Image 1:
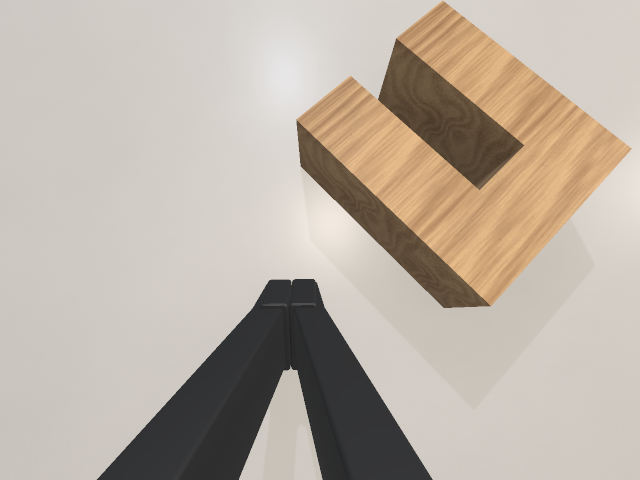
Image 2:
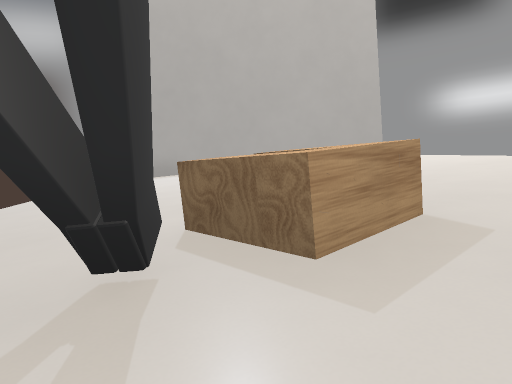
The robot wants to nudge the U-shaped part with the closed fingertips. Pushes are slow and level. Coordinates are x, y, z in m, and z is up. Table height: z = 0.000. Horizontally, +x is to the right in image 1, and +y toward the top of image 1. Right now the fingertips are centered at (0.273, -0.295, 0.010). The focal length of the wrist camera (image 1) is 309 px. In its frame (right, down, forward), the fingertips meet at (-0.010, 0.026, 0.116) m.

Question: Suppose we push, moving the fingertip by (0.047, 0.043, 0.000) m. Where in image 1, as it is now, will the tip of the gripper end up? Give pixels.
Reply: (410, 201)

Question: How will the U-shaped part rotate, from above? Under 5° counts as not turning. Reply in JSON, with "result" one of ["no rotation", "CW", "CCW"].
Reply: {"result": "no rotation"}

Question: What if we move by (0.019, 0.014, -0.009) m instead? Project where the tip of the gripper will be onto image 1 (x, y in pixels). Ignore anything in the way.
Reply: (342, 274)
